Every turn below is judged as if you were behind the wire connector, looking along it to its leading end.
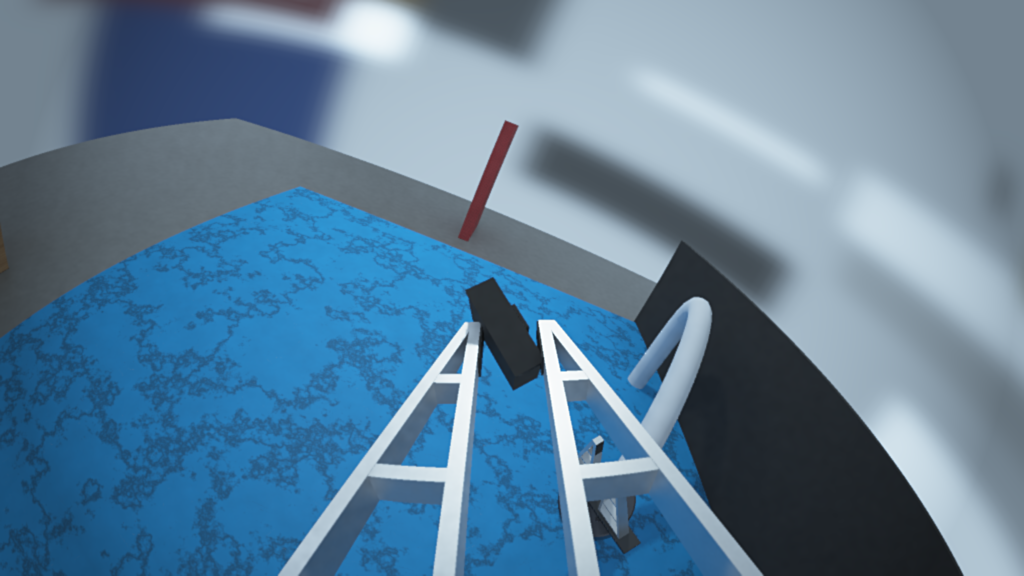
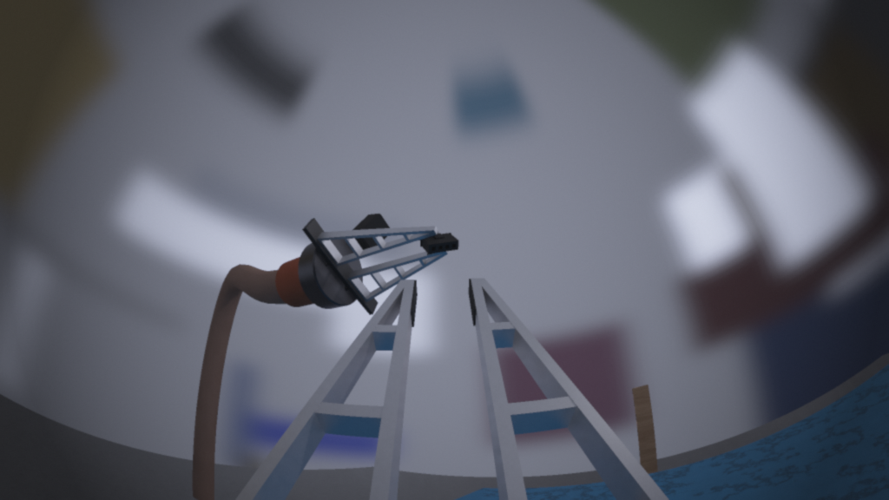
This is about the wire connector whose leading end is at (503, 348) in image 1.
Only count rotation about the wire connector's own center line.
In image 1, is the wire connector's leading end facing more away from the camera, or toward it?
away

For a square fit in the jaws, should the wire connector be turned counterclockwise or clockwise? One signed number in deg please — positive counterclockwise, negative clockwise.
-28.1

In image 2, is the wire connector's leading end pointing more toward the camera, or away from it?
toward
